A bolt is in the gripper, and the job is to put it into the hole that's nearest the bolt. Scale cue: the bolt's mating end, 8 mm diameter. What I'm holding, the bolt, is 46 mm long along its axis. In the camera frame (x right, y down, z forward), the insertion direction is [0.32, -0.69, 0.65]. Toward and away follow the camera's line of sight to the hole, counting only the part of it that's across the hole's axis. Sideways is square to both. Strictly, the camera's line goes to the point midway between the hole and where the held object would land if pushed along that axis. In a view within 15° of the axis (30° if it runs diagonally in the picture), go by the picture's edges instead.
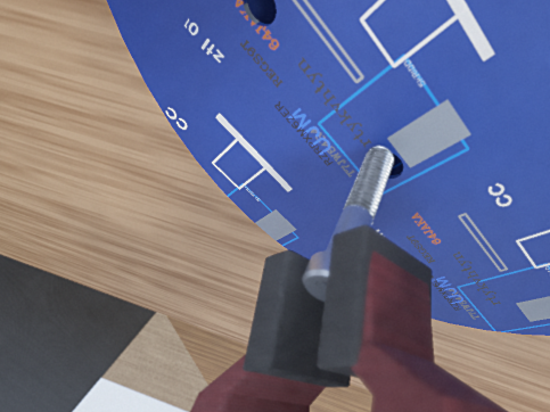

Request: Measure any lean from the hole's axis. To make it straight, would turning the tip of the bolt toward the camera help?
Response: No

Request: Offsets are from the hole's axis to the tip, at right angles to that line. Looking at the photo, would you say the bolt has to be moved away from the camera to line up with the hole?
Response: Yes

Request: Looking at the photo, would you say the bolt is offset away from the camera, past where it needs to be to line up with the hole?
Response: No

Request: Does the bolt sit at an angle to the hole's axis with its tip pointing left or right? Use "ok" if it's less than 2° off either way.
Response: Left

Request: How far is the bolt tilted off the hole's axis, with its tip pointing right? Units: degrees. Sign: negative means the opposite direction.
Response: -5

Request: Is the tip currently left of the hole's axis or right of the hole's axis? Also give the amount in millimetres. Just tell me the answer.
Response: 3.1 mm left
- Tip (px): [380, 157]
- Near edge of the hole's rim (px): [394, 154]
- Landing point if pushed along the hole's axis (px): [382, 154]
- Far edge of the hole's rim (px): [382, 176]
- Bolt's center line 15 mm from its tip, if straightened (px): [364, 187]
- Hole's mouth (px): [388, 165]
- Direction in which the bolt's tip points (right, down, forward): [0.27, -0.76, 0.59]
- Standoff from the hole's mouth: 1.5 mm
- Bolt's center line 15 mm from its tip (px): [366, 192]
